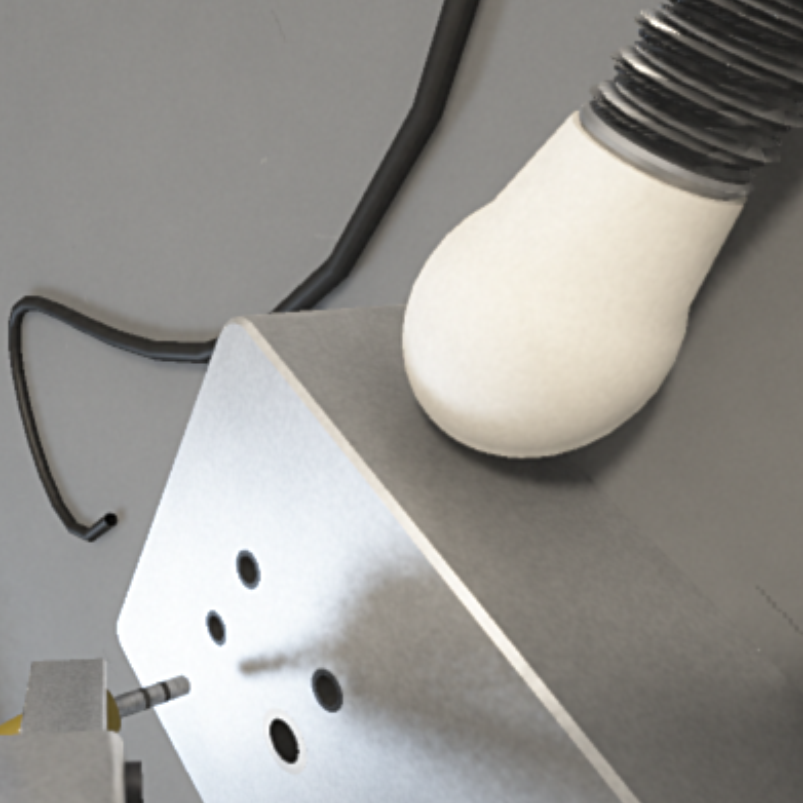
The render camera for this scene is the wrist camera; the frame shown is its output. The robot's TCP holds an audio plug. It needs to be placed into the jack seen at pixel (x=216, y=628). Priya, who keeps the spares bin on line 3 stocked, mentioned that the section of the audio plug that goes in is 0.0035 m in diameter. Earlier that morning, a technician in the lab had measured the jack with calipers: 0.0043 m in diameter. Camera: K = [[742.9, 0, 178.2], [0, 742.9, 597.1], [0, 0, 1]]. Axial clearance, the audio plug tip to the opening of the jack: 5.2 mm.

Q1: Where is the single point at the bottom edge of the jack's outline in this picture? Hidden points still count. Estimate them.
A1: (220, 640)
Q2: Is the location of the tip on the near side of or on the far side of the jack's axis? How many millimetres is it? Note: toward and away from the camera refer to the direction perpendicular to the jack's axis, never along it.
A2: 5.4 mm to the far side
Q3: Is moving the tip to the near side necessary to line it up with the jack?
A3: Yes
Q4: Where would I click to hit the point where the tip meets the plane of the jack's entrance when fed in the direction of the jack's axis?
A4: (214, 674)
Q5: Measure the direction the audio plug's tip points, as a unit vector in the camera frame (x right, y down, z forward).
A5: [0.85, -0.24, 0.47]
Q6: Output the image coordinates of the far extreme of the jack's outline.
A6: (210, 630)
